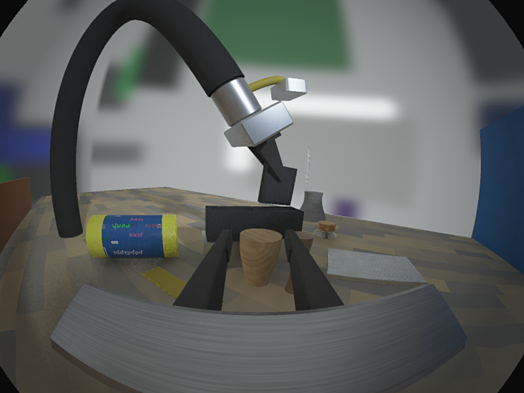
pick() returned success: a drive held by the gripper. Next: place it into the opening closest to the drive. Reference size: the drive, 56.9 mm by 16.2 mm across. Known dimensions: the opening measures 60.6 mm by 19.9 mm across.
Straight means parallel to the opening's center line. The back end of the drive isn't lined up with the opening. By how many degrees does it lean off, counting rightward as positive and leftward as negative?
+6°
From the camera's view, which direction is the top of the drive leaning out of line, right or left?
Right
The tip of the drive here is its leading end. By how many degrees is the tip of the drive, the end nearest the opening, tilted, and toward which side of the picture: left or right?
6° to the left
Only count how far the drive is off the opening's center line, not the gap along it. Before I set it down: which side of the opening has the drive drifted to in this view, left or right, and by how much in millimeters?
Left, 6.0 millimeters
